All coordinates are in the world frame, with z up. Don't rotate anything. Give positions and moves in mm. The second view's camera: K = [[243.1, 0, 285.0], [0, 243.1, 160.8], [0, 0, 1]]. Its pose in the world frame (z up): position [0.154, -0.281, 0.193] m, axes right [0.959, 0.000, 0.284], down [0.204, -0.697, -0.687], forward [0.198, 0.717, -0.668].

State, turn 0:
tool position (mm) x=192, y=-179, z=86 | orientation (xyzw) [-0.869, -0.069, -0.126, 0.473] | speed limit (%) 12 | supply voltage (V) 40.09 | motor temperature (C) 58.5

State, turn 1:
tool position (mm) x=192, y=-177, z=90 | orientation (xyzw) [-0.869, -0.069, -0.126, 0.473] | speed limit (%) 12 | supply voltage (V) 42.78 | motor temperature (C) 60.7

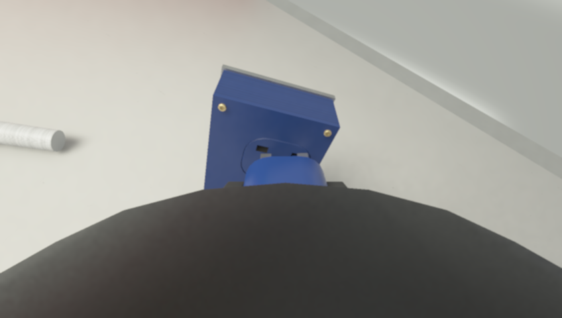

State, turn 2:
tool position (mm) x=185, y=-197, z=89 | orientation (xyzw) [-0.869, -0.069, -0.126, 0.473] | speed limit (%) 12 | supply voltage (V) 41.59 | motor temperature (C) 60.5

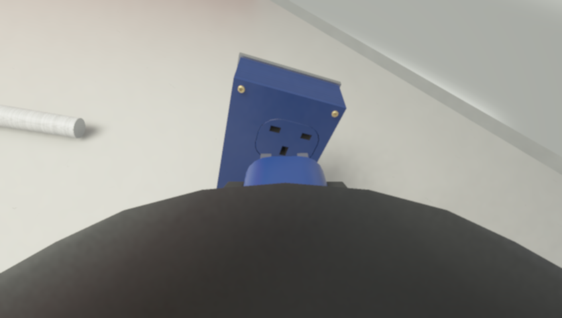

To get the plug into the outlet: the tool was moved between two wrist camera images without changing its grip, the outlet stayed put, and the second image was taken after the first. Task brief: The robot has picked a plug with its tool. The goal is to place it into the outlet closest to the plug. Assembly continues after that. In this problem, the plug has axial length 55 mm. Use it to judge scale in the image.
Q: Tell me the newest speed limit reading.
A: 12%
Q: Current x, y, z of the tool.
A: x=185, y=-197, z=89
